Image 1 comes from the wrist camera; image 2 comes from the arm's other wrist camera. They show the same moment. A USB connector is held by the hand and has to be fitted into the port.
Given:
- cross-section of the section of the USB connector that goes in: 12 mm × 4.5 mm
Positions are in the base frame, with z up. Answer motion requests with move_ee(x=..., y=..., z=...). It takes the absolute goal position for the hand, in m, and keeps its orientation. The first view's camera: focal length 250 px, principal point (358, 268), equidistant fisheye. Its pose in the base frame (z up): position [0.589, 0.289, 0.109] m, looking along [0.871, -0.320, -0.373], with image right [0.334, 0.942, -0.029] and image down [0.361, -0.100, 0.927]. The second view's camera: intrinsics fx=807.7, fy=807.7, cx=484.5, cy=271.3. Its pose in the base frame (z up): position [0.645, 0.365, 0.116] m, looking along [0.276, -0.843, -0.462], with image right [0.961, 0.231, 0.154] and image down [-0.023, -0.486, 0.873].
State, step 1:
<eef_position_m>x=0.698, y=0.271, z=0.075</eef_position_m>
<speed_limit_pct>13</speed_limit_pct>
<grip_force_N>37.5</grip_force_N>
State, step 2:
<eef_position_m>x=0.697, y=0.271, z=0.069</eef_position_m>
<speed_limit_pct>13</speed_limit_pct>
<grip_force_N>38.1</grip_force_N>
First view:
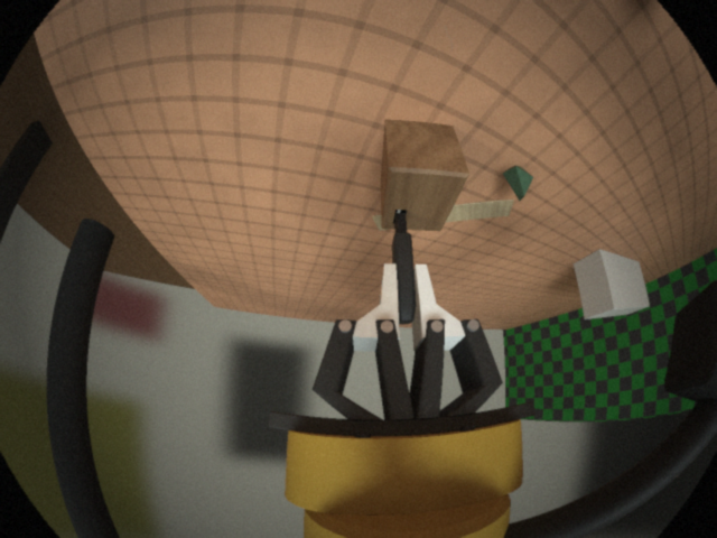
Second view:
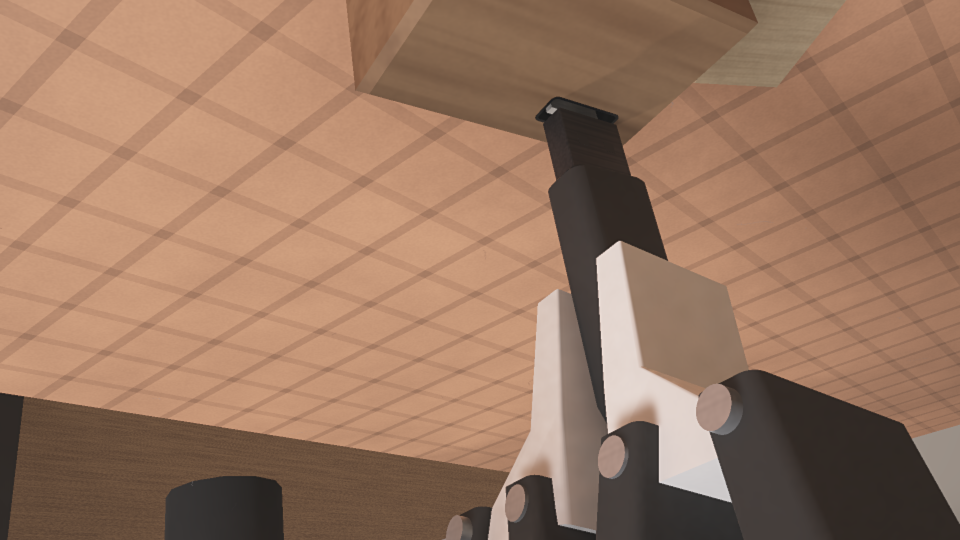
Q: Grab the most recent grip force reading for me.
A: 38.1 N

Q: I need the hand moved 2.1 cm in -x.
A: move_ee(x=0.676, y=0.271, z=0.069)
